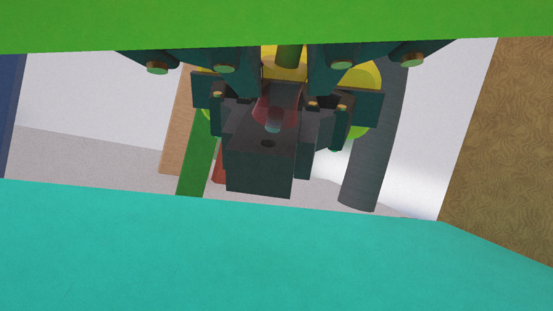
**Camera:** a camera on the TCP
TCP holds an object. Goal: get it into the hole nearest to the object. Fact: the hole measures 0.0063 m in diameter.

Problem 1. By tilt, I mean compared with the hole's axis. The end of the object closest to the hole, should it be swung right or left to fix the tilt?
It should be swung right.
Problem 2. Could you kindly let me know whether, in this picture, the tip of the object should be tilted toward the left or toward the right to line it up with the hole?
The tip should be tilted toward the right.
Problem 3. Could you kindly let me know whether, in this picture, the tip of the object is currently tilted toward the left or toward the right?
The tip is tilted toward the left.
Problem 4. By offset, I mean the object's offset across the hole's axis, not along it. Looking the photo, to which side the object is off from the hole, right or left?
Right
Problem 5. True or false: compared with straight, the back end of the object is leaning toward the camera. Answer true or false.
true
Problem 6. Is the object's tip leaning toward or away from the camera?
It's leaning away from the camera.
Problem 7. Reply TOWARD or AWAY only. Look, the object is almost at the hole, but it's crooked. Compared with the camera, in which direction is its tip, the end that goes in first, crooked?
AWAY
